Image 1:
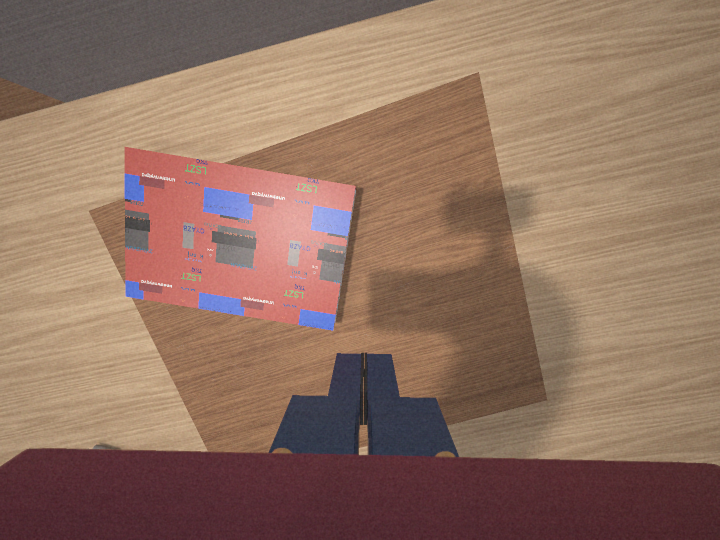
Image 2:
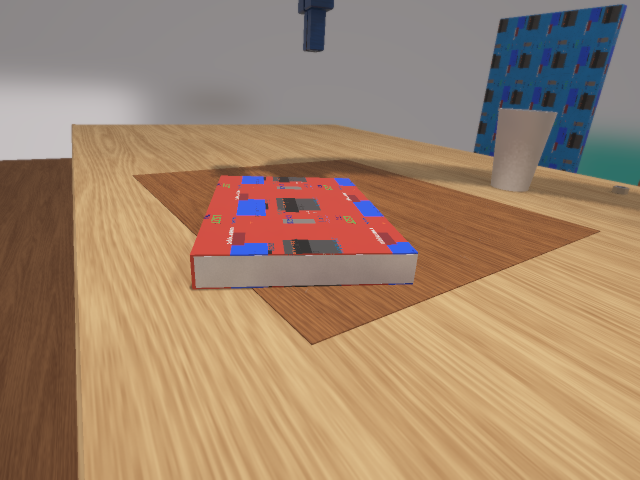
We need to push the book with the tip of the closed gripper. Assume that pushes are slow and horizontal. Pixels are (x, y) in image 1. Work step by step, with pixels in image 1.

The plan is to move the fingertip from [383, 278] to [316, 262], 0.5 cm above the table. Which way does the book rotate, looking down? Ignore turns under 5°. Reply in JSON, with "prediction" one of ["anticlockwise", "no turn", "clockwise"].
Center of mass: [240, 242]
Looking along the push, its line passes 0.2 cm left of the center of mass.
That leaves almost no lever to turn it.
Answer: {"prediction": "no turn"}
